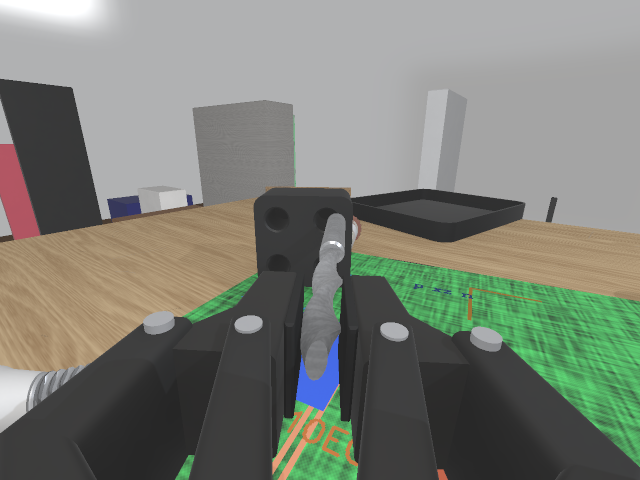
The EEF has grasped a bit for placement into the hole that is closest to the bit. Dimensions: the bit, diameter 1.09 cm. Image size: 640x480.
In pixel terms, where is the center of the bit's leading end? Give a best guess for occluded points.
(336, 221)

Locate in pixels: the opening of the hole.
(326, 220)

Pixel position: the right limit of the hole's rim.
(338, 220)

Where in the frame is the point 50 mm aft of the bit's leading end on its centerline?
(332, 249)

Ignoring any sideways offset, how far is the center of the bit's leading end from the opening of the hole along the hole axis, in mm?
Can't tell exactly from nearly end-on: roughly 0 to 14 mm. A look from the side would settle it.

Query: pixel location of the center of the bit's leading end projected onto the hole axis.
(326, 220)

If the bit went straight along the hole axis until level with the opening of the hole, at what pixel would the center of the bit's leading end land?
(336, 221)

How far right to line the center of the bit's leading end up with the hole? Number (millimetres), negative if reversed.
-6.1

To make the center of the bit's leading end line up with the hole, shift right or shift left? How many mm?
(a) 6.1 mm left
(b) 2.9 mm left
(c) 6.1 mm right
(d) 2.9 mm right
a

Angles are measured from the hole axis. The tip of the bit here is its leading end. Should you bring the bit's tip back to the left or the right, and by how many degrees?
The left, 2°

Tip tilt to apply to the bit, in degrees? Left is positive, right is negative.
+2°

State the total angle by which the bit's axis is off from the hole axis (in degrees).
2°
